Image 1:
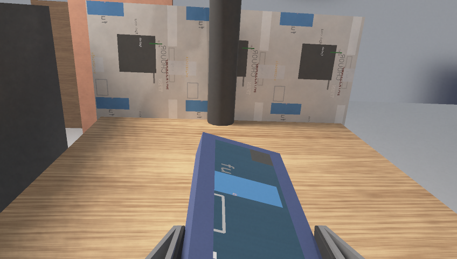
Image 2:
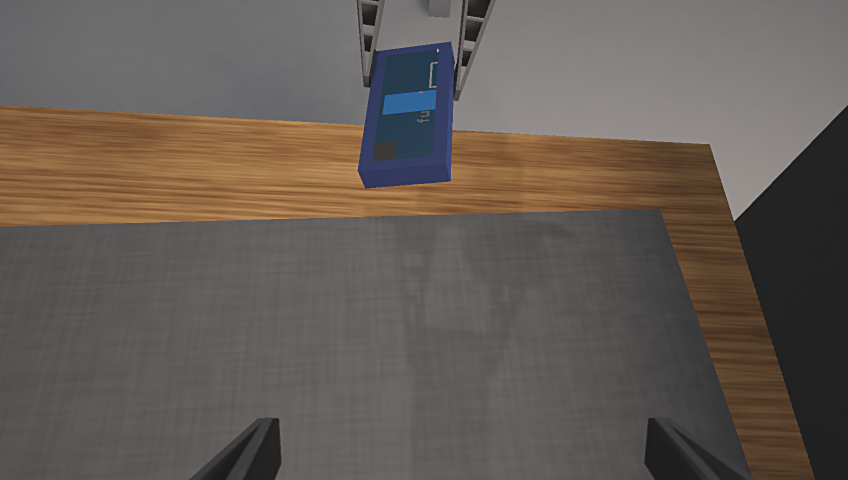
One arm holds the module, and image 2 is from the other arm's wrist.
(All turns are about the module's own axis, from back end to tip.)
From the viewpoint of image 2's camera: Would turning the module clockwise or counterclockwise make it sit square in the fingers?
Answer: Clockwise
